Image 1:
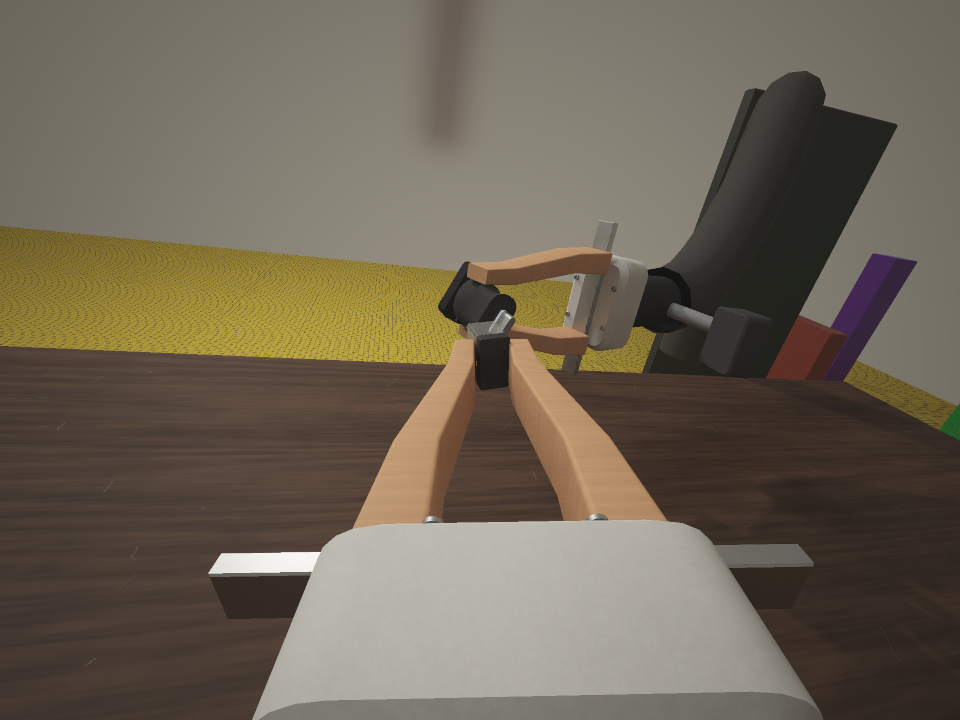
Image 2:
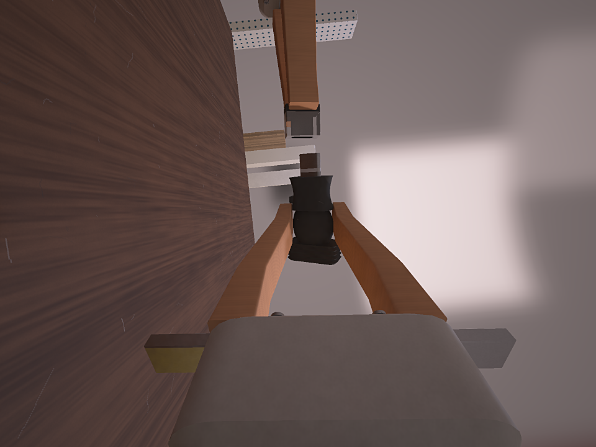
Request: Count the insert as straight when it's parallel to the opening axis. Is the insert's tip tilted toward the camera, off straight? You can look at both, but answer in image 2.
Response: Yes.
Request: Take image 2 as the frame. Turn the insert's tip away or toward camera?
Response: away
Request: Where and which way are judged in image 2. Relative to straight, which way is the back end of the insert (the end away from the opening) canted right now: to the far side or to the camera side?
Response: Far side
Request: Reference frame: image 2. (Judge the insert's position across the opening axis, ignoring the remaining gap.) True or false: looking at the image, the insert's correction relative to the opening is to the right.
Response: False
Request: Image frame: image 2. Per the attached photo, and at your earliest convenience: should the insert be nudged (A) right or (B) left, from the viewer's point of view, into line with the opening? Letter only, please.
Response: B
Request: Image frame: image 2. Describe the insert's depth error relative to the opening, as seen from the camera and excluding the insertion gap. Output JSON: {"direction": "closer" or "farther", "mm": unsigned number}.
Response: {"direction": "closer", "mm": 20}
